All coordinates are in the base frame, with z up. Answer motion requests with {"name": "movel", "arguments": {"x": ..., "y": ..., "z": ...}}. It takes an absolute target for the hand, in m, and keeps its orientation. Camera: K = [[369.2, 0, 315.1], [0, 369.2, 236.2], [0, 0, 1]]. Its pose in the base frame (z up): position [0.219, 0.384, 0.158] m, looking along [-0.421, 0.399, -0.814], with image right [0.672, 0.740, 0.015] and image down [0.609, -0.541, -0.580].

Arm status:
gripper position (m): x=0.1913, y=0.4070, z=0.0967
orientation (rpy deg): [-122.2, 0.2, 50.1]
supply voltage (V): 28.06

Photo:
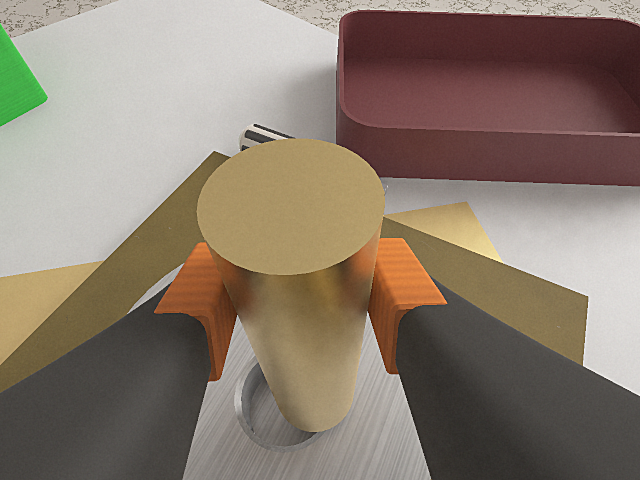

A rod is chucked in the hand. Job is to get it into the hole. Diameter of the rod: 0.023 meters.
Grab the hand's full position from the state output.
x=0.1913, y=0.4070, z=0.0967
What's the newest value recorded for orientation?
[-122.2, 0.2, 50.1]
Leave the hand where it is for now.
{"name": "movel", "arguments": {"x": 0.1913, "y": 0.4070, "z": 0.0967}}
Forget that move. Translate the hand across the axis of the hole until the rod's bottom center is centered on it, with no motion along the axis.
{"name": "movel", "arguments": {"x": 0.1859, "y": 0.4005, "z": 0.0967}}
